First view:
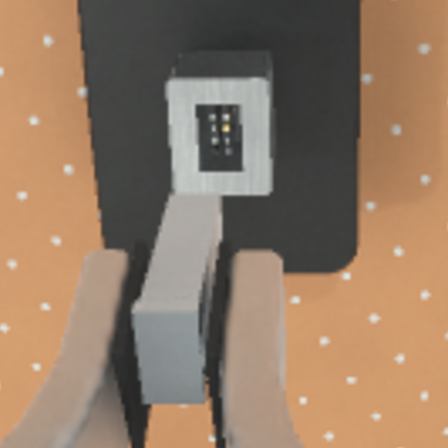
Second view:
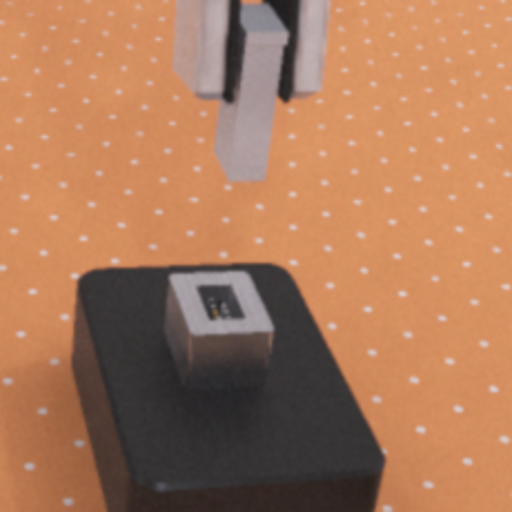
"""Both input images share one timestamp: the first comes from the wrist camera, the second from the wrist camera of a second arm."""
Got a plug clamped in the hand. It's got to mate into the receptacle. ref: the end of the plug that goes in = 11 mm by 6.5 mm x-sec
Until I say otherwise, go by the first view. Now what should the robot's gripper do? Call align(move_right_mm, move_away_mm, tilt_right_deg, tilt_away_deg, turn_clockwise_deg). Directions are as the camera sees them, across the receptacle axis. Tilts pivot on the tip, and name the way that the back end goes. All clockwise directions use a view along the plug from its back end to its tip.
align(0.1, -0.2, 0, 0, 0)
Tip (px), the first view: (198, 229)
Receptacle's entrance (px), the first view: (219, 138)
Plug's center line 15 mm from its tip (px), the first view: (184, 292)
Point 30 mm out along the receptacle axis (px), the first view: (197, 235)
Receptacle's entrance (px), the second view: (220, 301)
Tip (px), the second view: (238, 167)
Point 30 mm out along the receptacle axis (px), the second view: (238, 159)
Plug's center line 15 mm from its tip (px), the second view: (248, 90)
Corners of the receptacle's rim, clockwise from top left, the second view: (195, 285), (231, 284), (246, 318), (209, 320)
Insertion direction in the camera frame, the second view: [-0.08, 0.87, 0.49]
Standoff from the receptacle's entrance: 28 mm
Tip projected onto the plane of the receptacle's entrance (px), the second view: (221, 301)
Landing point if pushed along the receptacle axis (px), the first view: (218, 139)

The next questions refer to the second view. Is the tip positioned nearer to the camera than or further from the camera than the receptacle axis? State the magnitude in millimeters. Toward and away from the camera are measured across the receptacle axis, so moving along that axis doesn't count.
0 mm
